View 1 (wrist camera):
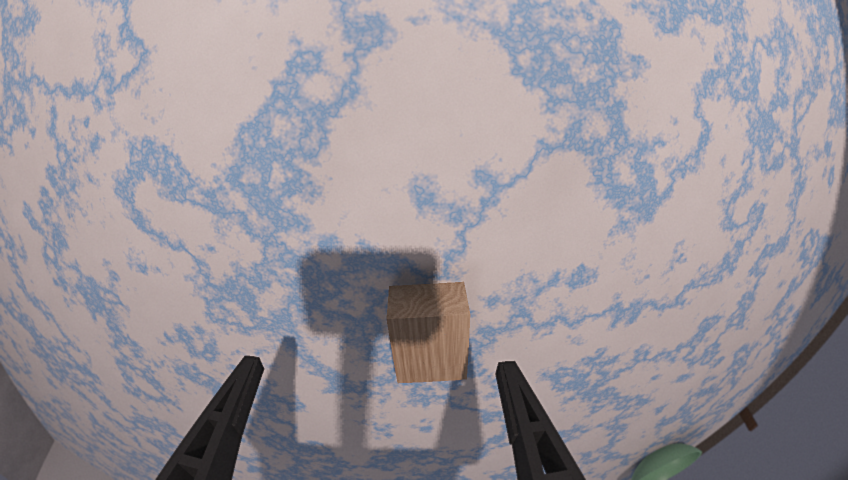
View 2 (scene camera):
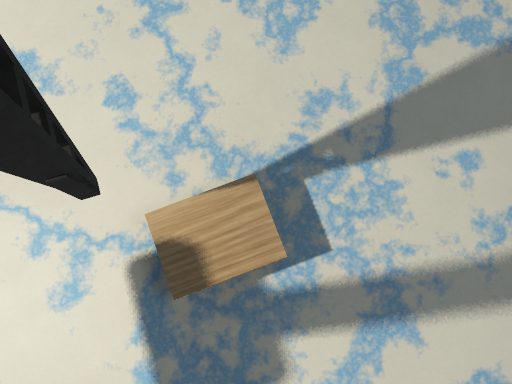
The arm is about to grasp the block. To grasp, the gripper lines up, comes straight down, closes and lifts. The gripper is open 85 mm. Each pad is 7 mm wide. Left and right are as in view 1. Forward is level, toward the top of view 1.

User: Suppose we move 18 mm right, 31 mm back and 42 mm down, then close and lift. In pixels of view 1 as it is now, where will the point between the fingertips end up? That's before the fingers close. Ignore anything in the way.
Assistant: (423, 341)

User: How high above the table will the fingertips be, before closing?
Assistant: 21 mm

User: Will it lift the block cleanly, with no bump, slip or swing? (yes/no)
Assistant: yes

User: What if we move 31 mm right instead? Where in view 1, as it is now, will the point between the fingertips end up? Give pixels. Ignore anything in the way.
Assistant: (464, 368)

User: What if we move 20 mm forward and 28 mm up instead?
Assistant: (360, 406)

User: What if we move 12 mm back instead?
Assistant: (378, 389)

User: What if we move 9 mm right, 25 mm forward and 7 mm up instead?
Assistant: (397, 335)

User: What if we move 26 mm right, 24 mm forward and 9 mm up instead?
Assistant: (456, 343)

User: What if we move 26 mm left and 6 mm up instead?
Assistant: (300, 381)

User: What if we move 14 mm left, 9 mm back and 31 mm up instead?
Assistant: (329, 458)

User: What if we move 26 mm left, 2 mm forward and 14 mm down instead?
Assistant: (311, 336)
